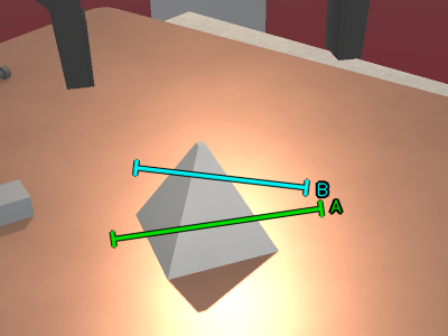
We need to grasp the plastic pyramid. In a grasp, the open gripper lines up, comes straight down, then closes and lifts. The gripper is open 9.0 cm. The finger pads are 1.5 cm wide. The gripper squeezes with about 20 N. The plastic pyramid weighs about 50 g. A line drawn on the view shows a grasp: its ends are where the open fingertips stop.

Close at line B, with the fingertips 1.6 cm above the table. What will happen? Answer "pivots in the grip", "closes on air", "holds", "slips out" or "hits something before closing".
slips out
